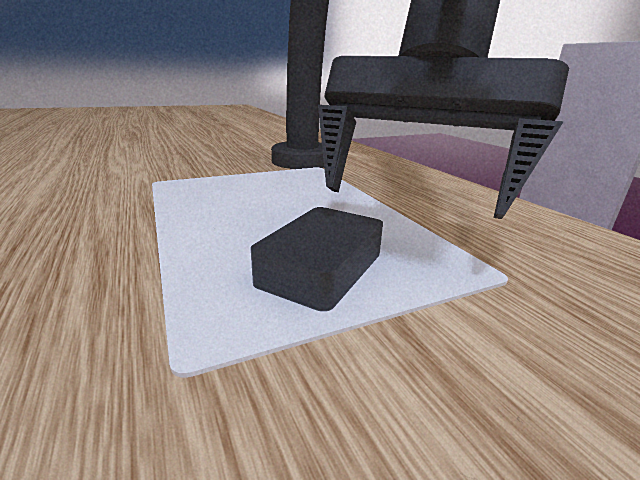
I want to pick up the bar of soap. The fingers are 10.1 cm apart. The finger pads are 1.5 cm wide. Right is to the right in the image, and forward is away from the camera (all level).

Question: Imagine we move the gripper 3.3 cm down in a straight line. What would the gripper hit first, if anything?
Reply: The bar of soap
